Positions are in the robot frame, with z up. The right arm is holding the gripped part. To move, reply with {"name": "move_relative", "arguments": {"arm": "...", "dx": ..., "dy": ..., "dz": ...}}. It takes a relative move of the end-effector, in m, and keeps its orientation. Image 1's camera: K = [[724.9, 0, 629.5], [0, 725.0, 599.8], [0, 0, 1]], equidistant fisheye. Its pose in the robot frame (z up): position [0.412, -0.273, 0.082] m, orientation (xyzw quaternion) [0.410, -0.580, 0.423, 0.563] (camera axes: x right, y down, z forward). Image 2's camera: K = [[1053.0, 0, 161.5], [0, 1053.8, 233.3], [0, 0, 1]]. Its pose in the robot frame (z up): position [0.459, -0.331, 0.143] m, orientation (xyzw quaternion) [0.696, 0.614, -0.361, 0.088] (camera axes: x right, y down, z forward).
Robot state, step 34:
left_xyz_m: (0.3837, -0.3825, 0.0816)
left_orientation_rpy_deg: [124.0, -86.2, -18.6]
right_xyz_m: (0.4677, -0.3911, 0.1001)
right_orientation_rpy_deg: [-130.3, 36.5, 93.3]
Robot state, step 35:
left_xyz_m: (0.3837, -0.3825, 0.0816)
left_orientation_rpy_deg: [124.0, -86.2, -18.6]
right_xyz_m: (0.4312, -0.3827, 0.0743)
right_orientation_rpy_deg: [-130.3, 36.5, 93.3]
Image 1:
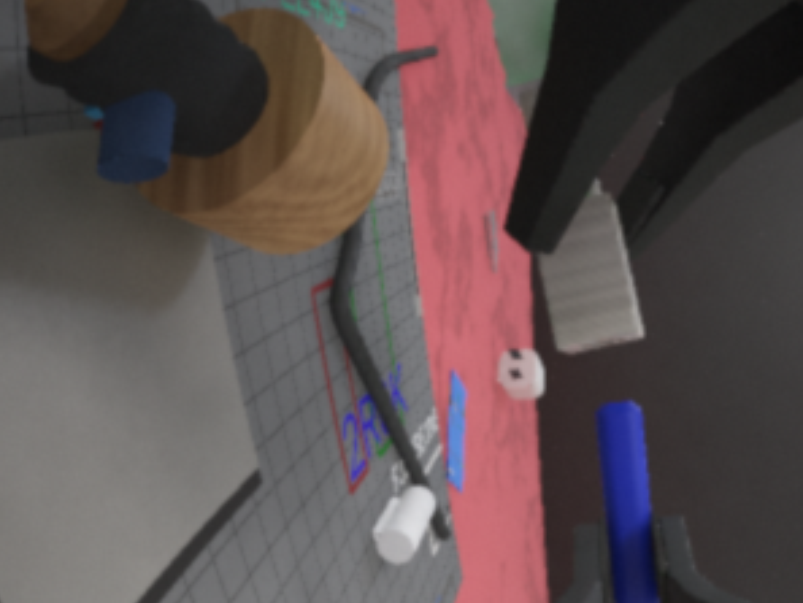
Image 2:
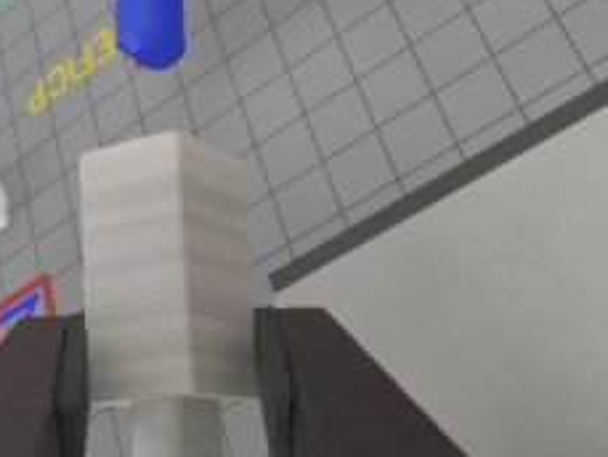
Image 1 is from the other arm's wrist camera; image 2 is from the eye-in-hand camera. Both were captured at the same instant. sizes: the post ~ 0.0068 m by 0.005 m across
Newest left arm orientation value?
[124.0, -86.2, -18.6]
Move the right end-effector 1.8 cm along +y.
{"name": "move_relative", "arguments": {"arm": "right", "dx": 0.0000, "dy": 0.0180, "dz": 0.0000}}
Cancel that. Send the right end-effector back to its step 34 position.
{"name": "move_relative", "arguments": {"arm": "right", "dx": 0.0365, "dy": -0.0084, "dz": 0.0258}}
